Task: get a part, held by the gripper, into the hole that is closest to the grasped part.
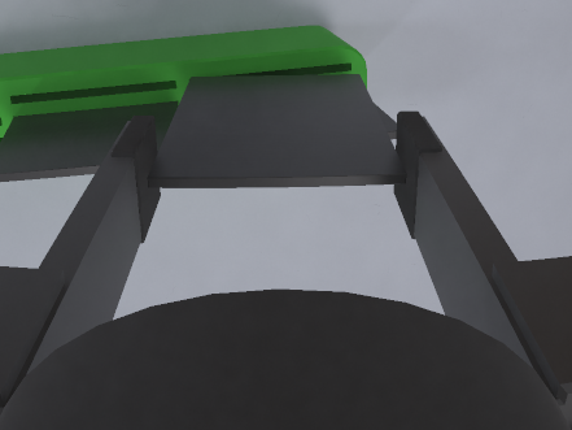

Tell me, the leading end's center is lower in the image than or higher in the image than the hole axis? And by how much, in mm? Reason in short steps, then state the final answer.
Leading end at (275, 79), hole at (272, 74)
Gap along the axis ≈ 6.6 mm
Pushed straight in, it lands at (272, 74)
Its miss has a component of 0.1 px up in the image
Scale that way ≈ 2.41 px/mm
Offset = 0.1 / 2.41 = 0.0 mm
=> 0.0 mm
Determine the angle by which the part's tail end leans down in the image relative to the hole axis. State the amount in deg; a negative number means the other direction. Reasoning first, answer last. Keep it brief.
Leading end at (275, 79)
50 mm back along its center line: (276, 120)
If it were straight, that would be at (306, 119)
The difference has a component of 0.5 px down in the image
At about 2.94 px/mm, that's 0.5 / 2.94 = 0.2 mm
Its tail end leans asin(0.2 / 50) = 0° that way
=> 0
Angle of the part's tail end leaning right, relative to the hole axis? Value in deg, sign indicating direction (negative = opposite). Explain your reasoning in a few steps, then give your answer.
Leading end at (275, 79)
50 mm back along its center line: (276, 120)
If it were straight, that would be at (306, 119)
The difference has a component of 29.8 px left
At about 3.03 px/mm, that's 29.8 / 3.03 = 9.8 mm
Its tail end leans asin(9.8 / 50) = 11° that way, so its leading end points right
=> -11
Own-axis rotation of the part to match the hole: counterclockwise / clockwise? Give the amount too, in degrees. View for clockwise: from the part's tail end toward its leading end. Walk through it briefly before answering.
Across its leading end, its midline runs from (191, 80) to (359, 77)
Matched to the hole, that would run from (191, 82) to (359, 74)
So it's rolled about 2° clockwise
=> counterclockwise, 2°
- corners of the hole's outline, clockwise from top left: (188, 78), (351, 62), (351, 70), (189, 87)
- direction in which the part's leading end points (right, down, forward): [0.01, -0.23, 0.97]
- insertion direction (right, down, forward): [-0.19, -0.22, 0.96]
